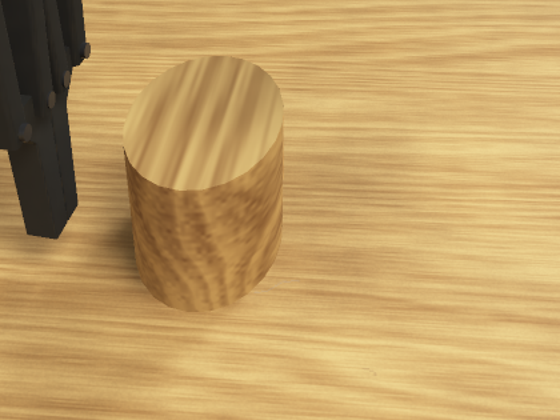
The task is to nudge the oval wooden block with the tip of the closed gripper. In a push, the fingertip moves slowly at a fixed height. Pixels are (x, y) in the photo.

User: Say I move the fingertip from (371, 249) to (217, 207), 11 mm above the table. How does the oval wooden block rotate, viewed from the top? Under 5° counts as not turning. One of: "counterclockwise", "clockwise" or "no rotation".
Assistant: no rotation

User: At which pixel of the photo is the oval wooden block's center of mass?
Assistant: (207, 177)

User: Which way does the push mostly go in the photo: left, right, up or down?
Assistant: left
